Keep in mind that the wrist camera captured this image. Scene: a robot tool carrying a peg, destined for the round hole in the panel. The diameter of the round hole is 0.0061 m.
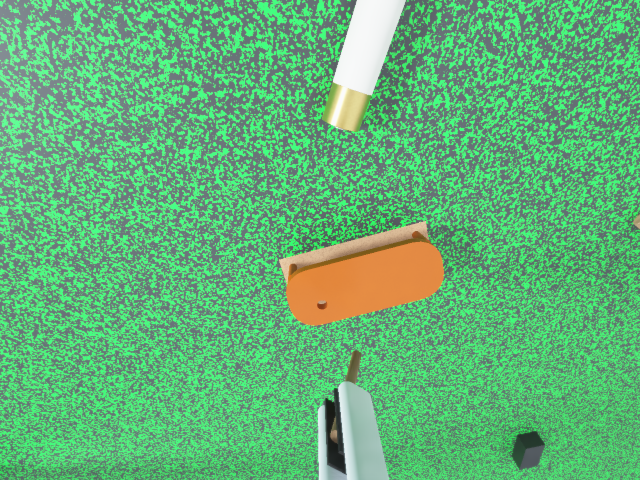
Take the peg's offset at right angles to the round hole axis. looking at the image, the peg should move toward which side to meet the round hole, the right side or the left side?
the left side

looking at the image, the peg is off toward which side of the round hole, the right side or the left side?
the right side

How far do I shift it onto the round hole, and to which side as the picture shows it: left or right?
13 mm to the left

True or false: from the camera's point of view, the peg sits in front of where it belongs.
False

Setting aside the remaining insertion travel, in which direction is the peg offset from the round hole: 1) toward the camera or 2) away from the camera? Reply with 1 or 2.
2

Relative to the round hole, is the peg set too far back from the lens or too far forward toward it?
Too far back from the lens, 14 mm.

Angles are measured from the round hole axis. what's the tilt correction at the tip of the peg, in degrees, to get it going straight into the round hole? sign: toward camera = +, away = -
+13.9°

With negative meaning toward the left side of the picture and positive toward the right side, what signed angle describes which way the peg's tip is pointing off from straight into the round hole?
+13.7°
